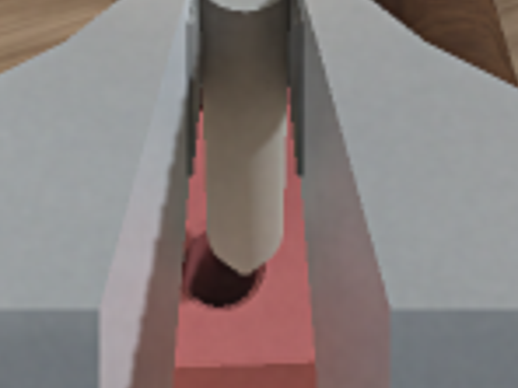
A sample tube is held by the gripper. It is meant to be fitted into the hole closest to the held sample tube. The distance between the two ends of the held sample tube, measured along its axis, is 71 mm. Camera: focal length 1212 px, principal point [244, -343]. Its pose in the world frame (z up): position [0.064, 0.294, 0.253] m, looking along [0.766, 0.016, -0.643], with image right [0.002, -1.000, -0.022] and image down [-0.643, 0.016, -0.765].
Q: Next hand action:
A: Swing the sample tube's tail end 4° closer to the camera, pivoting on its leading end. Shift the sample tube 4.0 mm left and 1.6 mm farther from the camera. Then guide it straight in.
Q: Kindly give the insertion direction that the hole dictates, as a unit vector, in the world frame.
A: [0.00, 0.00, -1.00]
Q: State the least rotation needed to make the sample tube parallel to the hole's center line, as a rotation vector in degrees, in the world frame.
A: [-1, -5, 0]
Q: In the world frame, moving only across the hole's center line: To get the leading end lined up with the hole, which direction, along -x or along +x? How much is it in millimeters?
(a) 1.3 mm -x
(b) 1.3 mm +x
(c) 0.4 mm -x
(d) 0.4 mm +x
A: b
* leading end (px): [244, 265]
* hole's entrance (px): [220, 263]
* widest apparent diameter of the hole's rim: 80 px
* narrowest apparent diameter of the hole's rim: 76 px
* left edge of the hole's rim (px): [181, 266]
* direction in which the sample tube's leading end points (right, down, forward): [0.00, 0.81, 0.58]
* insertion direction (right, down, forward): [0.02, 0.77, 0.64]
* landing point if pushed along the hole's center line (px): [245, 271]
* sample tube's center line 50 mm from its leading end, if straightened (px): [236, 101]
